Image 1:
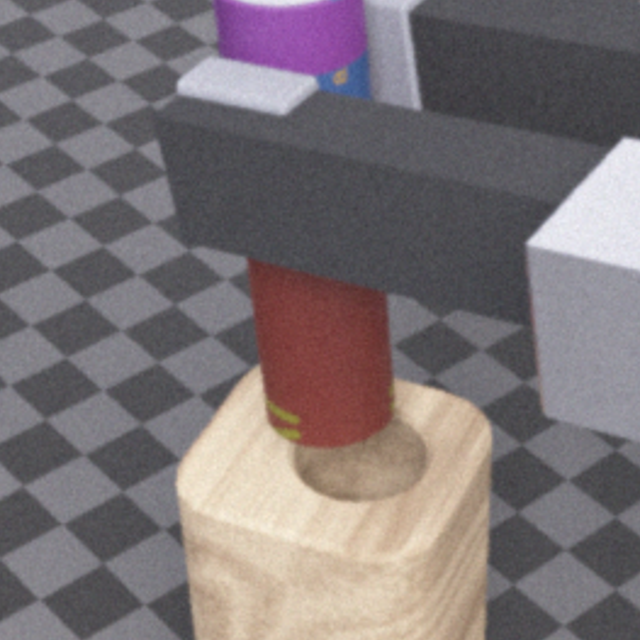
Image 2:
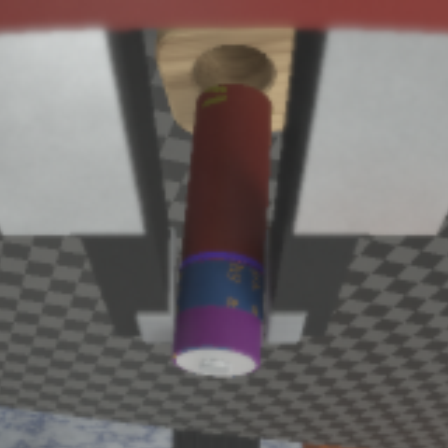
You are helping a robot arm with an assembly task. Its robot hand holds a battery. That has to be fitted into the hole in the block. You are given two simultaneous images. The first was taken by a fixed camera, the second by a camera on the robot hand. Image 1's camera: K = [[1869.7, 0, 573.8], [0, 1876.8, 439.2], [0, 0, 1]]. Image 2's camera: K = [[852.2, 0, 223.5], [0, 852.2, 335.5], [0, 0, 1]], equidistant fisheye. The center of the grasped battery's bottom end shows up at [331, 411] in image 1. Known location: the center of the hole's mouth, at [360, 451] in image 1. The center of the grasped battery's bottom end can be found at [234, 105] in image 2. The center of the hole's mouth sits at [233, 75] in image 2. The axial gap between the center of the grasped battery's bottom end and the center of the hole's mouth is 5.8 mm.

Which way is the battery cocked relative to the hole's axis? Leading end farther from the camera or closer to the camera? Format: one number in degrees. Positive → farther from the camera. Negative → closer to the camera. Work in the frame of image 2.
-6
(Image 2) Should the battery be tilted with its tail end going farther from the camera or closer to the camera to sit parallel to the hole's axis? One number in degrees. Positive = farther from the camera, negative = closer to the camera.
-6
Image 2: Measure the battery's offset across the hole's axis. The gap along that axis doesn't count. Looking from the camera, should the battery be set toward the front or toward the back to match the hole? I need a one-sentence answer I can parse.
It should be set toward the front.
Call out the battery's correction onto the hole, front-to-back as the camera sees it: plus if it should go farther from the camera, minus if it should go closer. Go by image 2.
-4.5 mm
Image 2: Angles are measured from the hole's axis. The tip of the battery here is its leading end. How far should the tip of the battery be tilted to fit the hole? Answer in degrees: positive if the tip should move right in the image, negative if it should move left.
-4°
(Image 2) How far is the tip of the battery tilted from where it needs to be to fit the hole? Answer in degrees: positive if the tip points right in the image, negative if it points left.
+4°
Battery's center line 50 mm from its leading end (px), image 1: [298, 89]
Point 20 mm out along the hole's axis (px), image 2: [233, 138]
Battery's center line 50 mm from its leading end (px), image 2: [220, 296]
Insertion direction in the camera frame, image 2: [0.00, -0.89, 0.45]
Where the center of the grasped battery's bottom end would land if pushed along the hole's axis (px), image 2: [234, 87]
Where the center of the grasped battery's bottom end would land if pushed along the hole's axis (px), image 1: [332, 441]
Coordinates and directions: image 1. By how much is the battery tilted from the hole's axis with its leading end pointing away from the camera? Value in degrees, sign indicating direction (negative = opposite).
-6
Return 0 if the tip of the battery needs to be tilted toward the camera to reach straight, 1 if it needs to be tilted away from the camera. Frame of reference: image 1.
1
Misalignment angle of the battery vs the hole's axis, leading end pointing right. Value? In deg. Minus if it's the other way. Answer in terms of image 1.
3
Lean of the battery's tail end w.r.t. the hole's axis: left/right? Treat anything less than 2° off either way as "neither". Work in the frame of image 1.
Left
